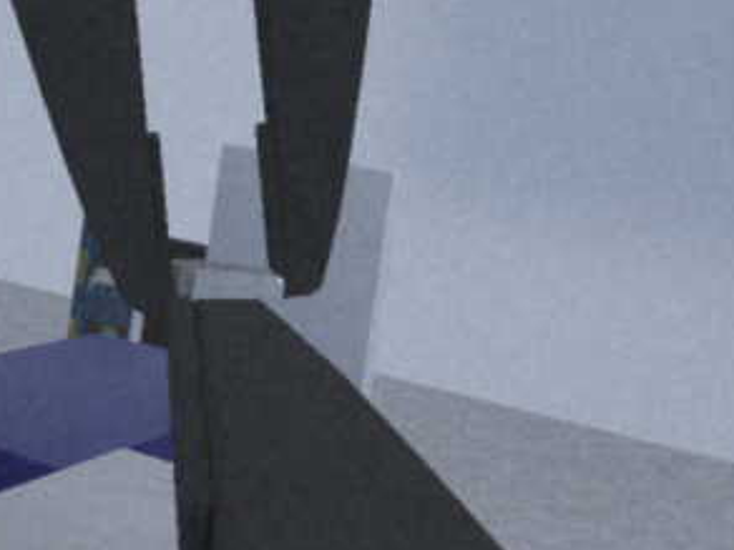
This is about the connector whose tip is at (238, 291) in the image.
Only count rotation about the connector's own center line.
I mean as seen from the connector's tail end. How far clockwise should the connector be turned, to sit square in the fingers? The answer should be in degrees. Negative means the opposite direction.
12
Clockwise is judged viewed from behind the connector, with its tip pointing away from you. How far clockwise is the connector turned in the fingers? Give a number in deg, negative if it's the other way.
-12
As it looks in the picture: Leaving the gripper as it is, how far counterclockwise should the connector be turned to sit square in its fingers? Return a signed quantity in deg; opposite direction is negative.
12
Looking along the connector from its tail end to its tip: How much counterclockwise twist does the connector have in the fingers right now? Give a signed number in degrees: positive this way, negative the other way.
12
